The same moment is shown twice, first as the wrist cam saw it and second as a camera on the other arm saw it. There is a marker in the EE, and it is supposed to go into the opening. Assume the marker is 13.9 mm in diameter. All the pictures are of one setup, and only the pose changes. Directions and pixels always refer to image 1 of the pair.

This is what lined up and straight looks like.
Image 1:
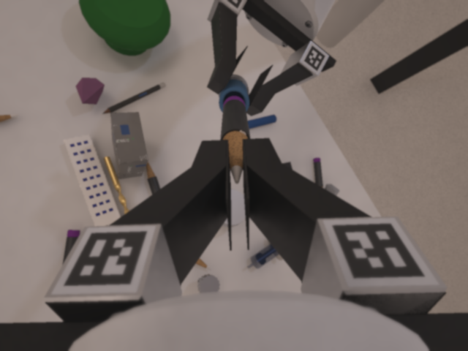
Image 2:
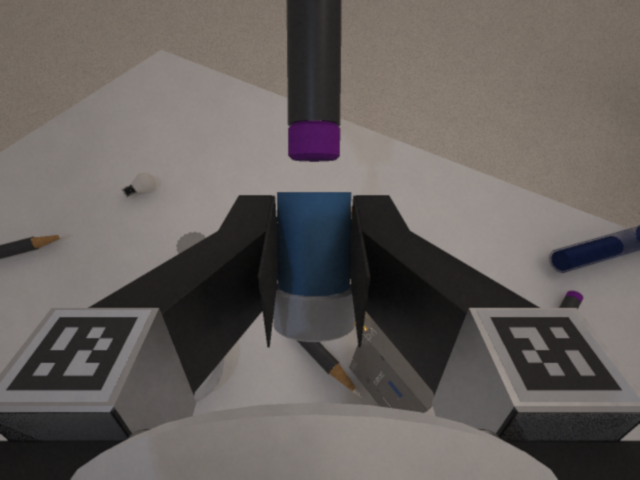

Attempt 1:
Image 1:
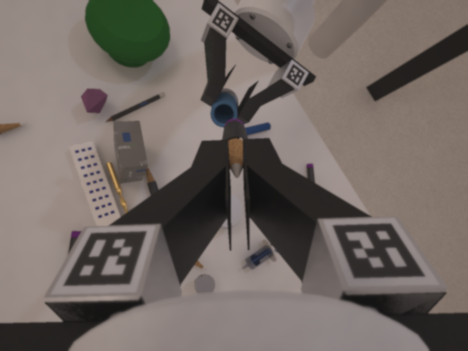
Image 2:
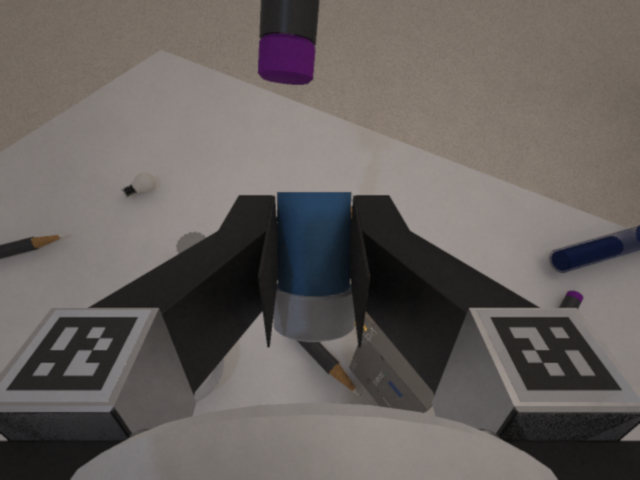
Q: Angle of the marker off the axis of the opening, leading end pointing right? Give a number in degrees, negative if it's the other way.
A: 0

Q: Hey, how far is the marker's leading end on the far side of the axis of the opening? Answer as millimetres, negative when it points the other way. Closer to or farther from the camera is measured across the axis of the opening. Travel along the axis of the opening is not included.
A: 1.4

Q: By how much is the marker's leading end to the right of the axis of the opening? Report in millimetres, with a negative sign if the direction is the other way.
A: 7.6

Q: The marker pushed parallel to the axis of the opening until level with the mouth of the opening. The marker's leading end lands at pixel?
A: x=234, y=116

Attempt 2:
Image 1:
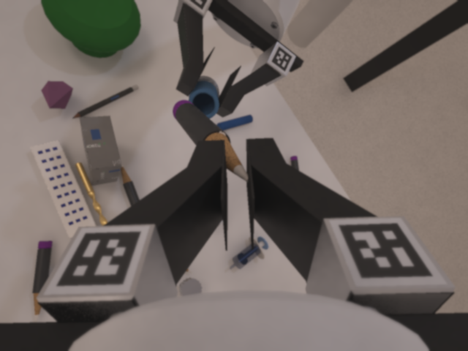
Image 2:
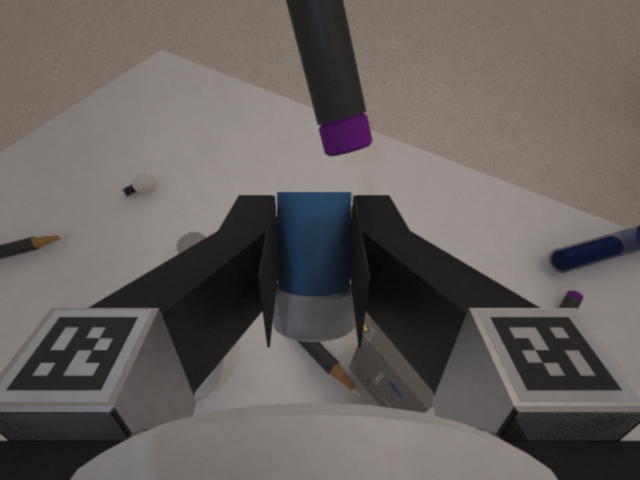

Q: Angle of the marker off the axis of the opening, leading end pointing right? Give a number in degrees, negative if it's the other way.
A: -18

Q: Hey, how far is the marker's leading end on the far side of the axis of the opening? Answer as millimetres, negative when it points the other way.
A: 2.8

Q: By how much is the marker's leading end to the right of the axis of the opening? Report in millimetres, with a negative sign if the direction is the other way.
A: -11.8

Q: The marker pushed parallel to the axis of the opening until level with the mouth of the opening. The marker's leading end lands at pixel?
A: x=184, y=105

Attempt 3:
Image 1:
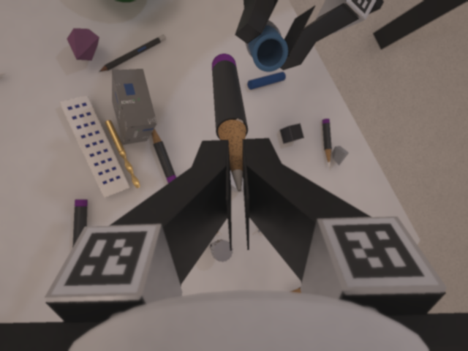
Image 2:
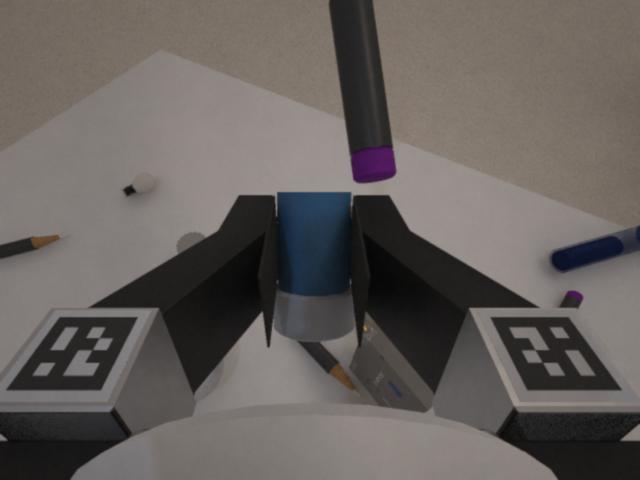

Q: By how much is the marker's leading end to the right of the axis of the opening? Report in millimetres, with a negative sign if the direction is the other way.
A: -26.6

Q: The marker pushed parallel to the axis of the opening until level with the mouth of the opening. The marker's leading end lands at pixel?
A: x=223, y=62
